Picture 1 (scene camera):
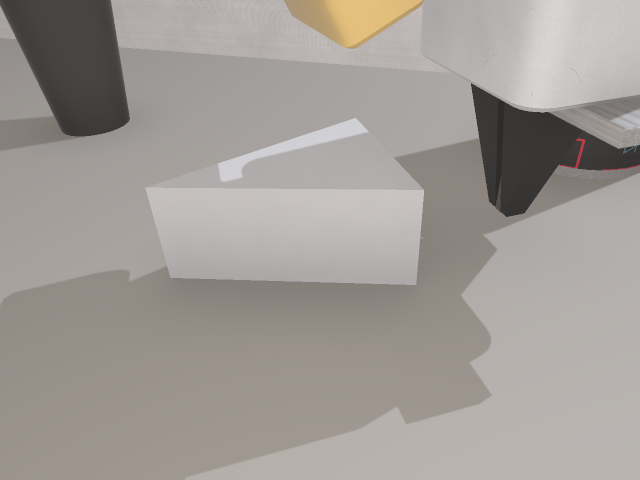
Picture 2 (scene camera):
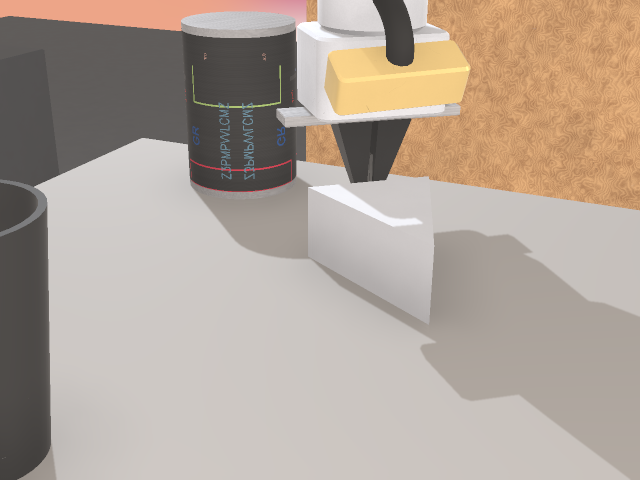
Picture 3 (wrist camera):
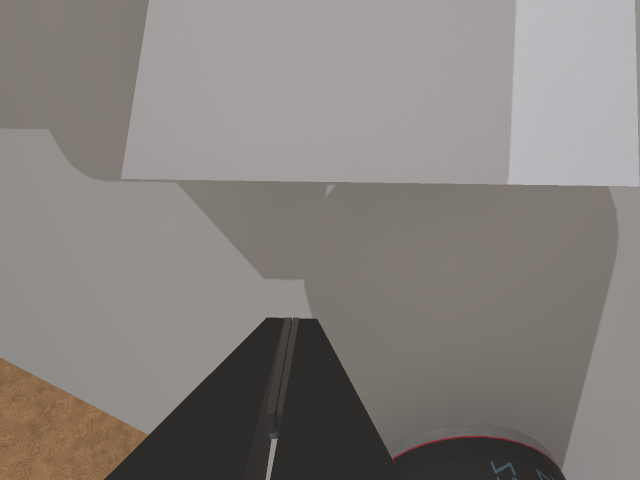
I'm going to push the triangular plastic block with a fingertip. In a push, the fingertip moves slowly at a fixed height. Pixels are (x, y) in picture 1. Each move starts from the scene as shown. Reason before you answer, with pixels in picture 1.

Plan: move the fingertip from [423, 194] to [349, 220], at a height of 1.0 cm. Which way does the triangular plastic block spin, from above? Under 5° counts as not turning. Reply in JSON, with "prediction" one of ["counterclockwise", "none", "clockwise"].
Center of mass: [313, 207]
Looking along the push, its line passes 0.1 cm left of the center of mass.
That leaves almost no lever to turn it.
Answer: {"prediction": "none"}

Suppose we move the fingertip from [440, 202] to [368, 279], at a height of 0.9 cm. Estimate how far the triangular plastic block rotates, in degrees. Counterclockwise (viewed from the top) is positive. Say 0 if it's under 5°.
Center of mass: [313, 207]
Looking along the push, its line passes 3.5 cm left of the center of mass.
Pushing on the left turns it clockwise.
Answer: -29

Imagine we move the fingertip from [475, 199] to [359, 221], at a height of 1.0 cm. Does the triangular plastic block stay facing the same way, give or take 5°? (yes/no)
Center of mass: [313, 207]
Looking along the push, its line passes 0.1 cm left of the center of mass.
That leaves almost no lever to turn it.
Answer: yes
